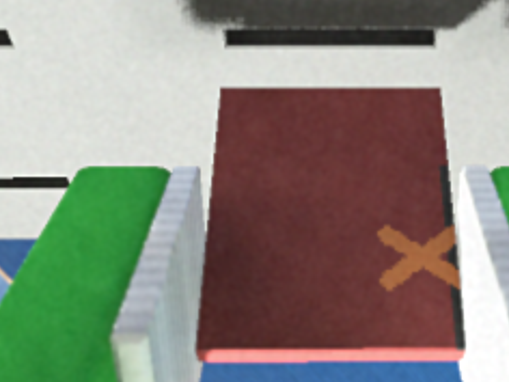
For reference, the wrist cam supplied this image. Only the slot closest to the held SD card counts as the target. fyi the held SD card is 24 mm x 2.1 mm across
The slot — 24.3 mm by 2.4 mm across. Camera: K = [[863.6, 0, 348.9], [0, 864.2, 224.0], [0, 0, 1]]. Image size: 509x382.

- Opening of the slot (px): (331, 39)
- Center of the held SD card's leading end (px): (330, 92)
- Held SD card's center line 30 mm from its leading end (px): (331, 336)
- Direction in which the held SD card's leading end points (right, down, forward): [-0.01, -0.82, 0.57]
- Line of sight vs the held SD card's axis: 47 degrees
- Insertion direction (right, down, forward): [-0.02, -0.82, 0.57]

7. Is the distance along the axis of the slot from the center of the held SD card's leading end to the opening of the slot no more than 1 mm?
No
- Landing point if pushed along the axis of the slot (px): (330, 38)
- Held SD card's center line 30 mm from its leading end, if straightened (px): (332, 336)
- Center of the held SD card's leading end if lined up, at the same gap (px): (331, 92)
